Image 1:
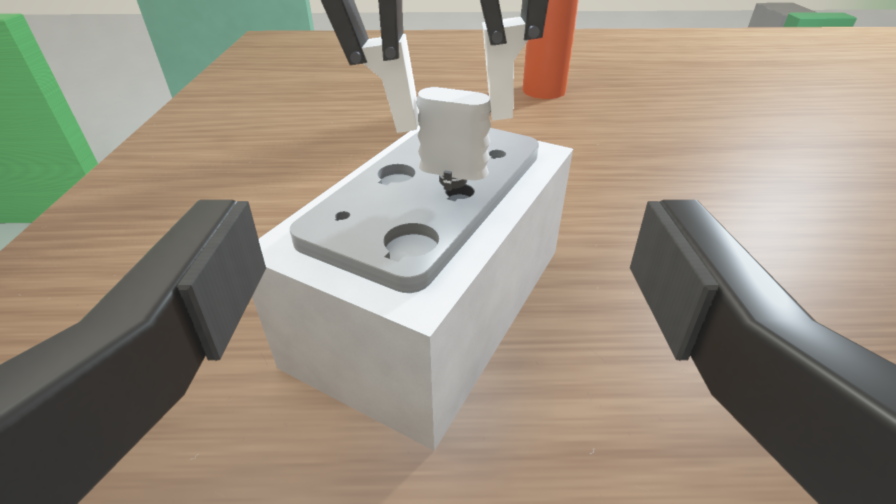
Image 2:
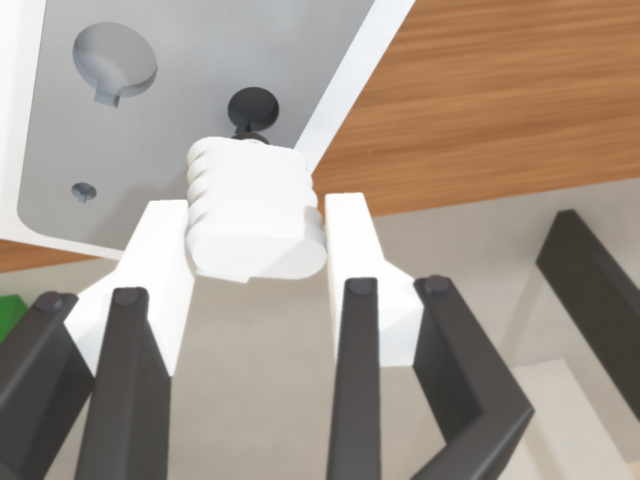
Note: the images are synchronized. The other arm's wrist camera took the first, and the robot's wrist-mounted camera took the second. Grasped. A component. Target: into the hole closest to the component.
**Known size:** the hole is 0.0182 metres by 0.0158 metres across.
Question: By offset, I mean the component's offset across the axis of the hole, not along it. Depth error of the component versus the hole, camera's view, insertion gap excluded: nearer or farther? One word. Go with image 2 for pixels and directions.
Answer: farther
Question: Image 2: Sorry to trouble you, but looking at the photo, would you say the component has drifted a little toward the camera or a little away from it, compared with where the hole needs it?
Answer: away
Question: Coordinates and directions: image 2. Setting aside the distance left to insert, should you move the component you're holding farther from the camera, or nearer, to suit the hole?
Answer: Nearer
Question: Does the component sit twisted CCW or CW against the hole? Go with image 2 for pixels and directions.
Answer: It sits twisted 10° CCW.
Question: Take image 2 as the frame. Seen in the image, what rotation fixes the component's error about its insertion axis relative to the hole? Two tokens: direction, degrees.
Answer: clockwise 10
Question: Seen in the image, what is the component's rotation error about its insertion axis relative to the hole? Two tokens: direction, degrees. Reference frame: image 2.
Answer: anticlockwise 10
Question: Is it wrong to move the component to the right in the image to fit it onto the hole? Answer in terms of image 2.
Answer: No
